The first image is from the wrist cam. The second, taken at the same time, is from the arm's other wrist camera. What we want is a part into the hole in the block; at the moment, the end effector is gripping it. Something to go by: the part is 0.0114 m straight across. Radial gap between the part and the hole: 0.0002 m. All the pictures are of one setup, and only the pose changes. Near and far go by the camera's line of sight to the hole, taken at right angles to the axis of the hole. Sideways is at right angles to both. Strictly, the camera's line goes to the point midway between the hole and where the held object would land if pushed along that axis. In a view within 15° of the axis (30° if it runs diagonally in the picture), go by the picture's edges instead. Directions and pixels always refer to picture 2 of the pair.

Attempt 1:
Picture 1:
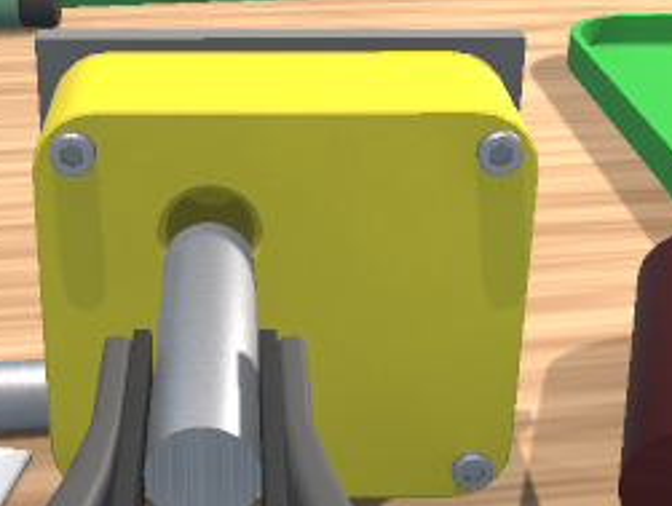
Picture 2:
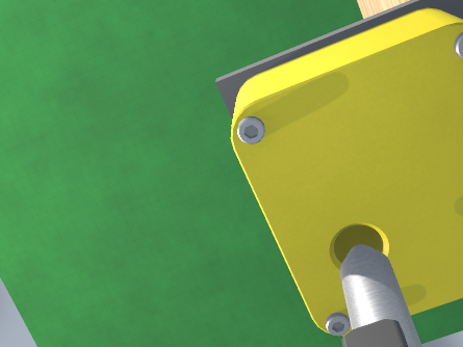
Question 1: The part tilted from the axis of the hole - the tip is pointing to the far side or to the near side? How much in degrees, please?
0 deg

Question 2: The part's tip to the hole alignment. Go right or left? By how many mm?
0 mm

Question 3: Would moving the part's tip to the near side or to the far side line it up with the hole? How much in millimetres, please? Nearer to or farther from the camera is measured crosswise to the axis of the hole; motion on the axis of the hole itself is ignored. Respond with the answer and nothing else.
0 mm

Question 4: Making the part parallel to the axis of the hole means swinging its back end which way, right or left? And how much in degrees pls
0 deg

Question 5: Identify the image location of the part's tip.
x=360, y=254

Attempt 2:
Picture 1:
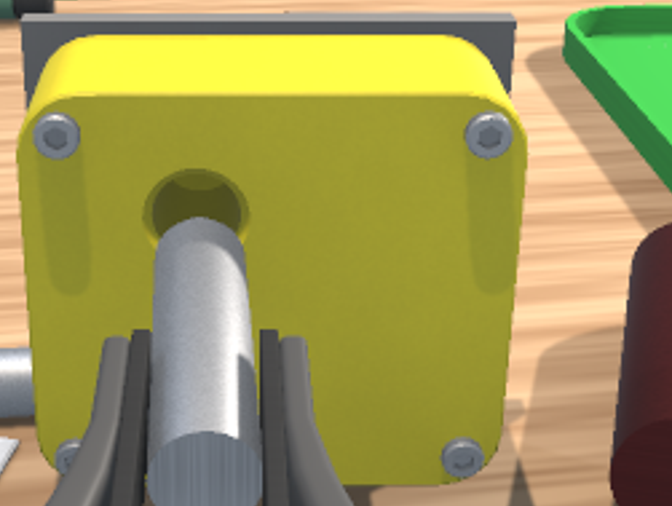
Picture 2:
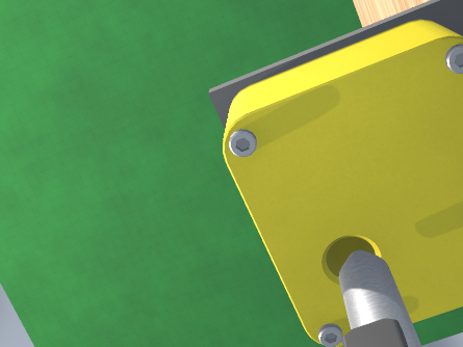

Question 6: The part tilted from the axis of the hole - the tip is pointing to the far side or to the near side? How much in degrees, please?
Far side, 2 deg

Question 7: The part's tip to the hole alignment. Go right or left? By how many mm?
Left, 2 mm

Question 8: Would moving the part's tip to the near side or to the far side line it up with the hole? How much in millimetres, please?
Far side, 1 mm

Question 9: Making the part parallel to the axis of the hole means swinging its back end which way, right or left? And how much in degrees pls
Left, 1 deg

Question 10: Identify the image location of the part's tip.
x=359, y=260

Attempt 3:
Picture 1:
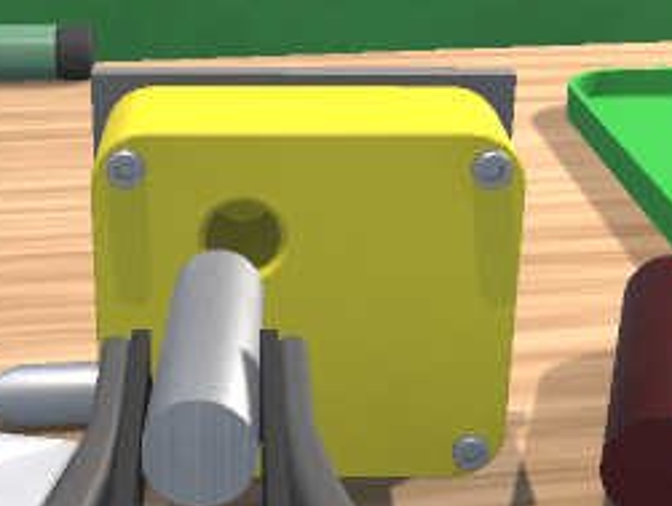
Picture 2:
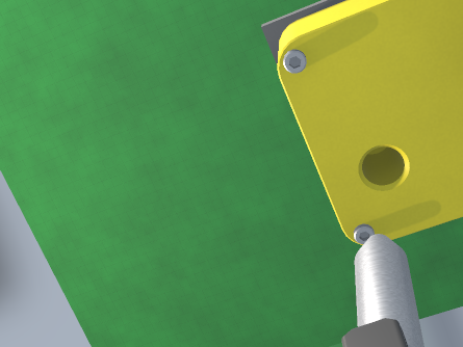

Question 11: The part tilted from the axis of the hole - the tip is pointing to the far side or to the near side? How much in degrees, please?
Near side, 1 deg

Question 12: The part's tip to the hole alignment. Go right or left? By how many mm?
Right, 7 mm

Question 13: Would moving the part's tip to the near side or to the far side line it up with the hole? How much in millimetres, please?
Near side, 3 mm

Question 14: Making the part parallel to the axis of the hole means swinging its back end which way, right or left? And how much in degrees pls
Right, 5 deg

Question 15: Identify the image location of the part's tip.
x=378, y=243

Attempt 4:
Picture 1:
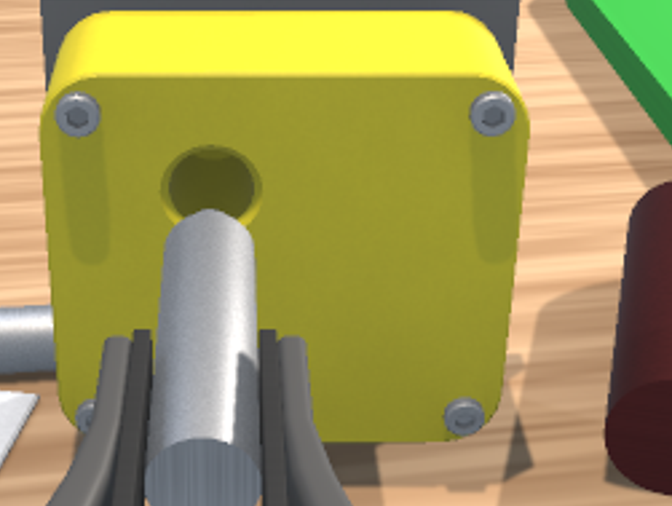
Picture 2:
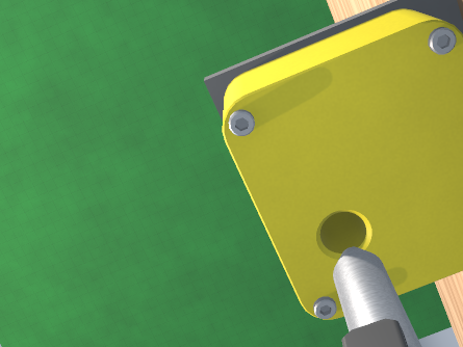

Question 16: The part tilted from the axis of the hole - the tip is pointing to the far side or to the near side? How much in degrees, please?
0 deg

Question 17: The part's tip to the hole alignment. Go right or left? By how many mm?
0 mm

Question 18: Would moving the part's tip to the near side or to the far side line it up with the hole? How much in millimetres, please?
0 mm

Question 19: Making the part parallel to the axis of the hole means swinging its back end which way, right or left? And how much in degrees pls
0 deg

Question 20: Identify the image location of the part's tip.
x=352, y=257

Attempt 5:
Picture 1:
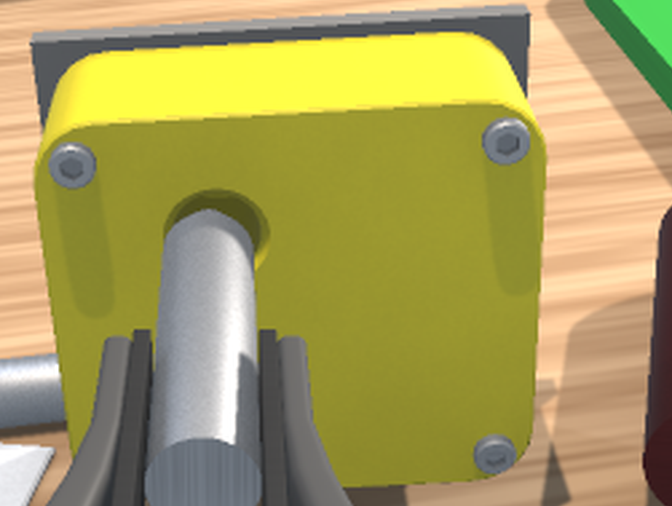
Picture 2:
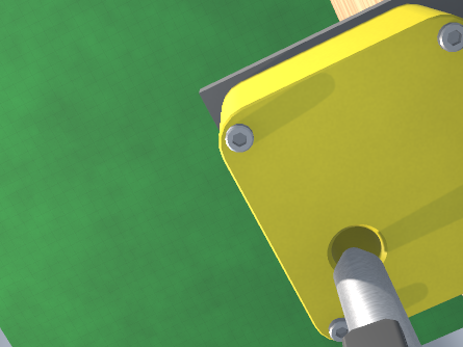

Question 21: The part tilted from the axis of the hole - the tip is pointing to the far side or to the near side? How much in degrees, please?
0 deg

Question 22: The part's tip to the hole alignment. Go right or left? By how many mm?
Right, 1 mm

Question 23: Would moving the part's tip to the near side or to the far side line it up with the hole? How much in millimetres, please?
Near side, 1 mm

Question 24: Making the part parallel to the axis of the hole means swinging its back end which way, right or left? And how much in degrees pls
0 deg

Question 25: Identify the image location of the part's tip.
x=353, y=257

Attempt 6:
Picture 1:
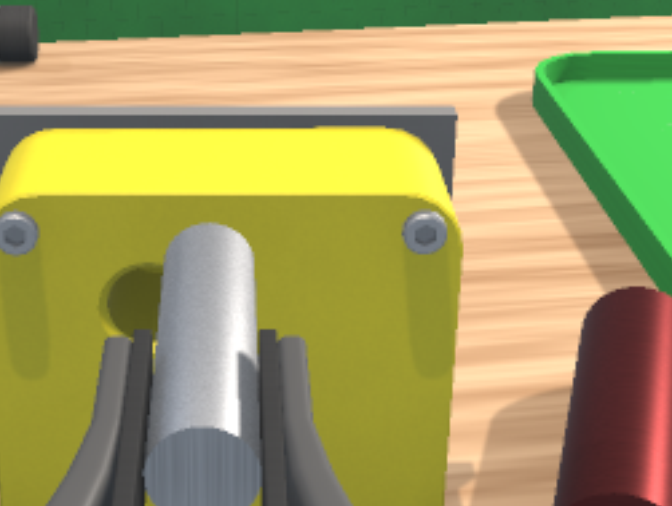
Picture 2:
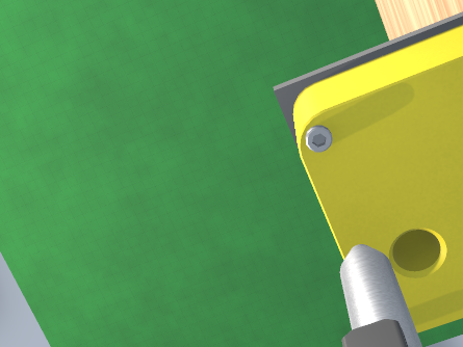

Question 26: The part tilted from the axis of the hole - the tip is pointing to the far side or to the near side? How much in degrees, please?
0 deg

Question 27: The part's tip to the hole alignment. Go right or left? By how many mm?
Right, 13 mm

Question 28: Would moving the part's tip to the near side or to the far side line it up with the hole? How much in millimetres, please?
Far side, 8 mm

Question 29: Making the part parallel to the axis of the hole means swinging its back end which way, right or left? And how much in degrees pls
0 deg

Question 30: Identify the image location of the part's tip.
x=360, y=254
